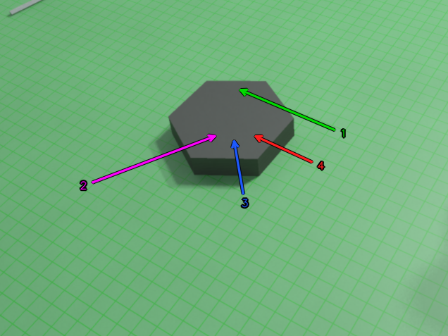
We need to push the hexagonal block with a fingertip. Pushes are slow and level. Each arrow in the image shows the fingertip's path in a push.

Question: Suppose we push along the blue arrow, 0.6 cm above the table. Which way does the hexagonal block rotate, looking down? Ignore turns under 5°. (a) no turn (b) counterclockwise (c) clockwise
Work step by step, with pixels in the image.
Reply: The push goes from [243, 193] to [234, 141].
In the image, it goes mostly up.
The center of mass is at [231, 126].
The push's line passes through the center of mass.
Pushing up, through the center of mass, slides it with almost no turn.
Answer: a
